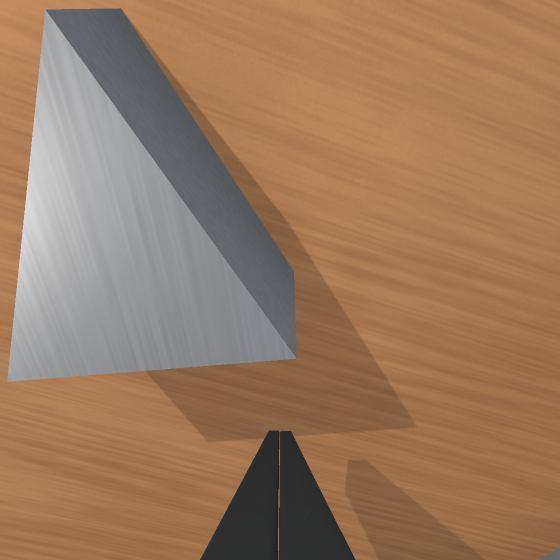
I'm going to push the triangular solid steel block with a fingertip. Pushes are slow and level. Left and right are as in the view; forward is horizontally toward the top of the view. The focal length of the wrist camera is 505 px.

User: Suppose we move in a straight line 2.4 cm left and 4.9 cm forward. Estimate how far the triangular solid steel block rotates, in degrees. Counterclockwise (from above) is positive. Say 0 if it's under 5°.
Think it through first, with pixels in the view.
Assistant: The push goes from (279, 448) to (177, 299).
In the view, it goes mostly up.
The center of mass is at (147, 235). Projected to the push's height, it's at (141, 245).
The push's line passes through the center of mass.
Pushing up, through the center of mass, slides it with almost no turn.
Answer: 0

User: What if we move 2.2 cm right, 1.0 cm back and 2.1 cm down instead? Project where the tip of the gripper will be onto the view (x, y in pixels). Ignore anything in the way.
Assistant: (346, 421)

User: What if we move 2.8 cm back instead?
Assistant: (279, 513)

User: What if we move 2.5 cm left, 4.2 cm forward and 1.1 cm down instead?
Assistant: (185, 300)
